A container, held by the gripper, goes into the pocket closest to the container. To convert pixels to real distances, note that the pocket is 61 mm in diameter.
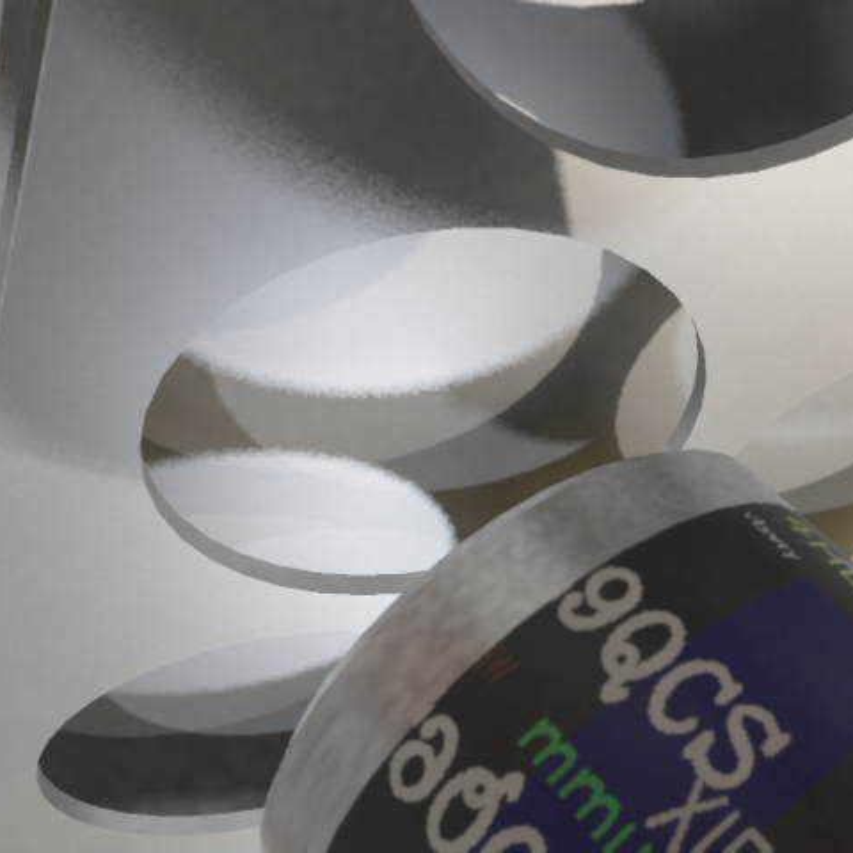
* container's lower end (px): (534, 668)
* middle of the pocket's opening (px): (448, 442)
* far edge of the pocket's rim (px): (486, 577)
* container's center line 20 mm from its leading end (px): (678, 839)
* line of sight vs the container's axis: 65°
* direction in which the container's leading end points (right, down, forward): [-0.66, -0.60, 0.45]
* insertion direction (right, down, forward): [-0.33, -0.76, 0.55]
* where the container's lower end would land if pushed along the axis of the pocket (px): (458, 395)
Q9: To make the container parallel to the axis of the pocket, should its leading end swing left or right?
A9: right
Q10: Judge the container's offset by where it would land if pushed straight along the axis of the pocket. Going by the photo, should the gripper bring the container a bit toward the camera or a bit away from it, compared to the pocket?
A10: A bit away from the camera, 7.3 mm.
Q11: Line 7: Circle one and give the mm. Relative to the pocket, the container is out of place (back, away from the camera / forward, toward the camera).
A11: Forward, toward the camera, 7.3 mm
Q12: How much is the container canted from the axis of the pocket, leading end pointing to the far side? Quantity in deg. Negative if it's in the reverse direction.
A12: 1
